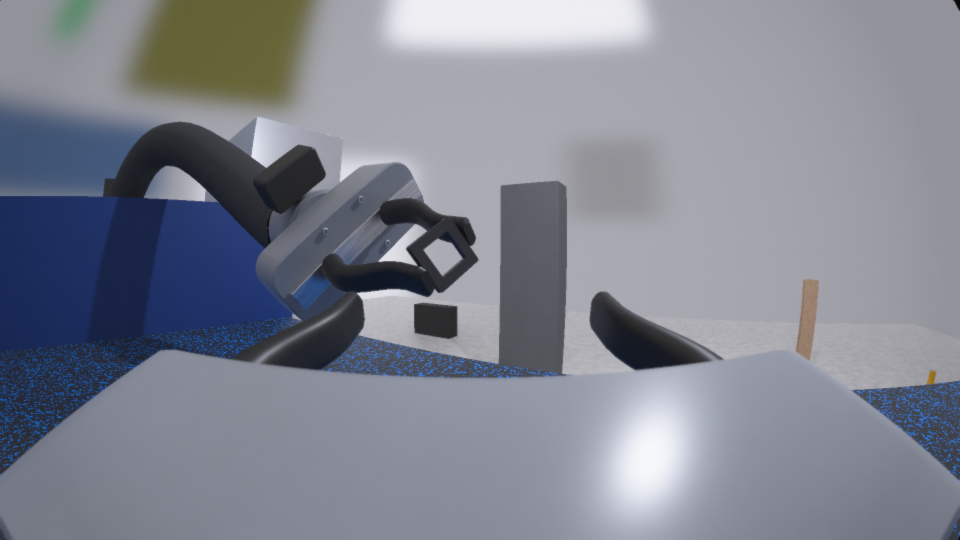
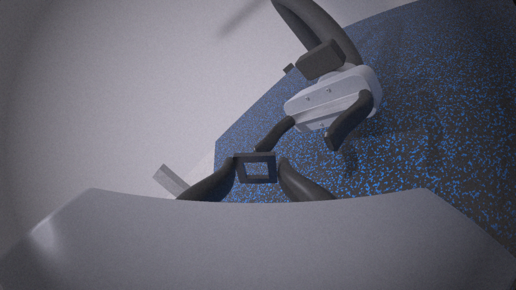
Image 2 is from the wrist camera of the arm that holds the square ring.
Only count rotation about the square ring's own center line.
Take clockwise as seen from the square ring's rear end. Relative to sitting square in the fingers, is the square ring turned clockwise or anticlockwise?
anticlockwise
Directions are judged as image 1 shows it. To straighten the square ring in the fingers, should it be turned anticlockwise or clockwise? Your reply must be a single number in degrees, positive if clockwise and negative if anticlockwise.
-7
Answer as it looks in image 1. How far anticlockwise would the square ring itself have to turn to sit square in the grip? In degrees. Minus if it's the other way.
+7
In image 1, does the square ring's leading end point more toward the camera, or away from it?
toward
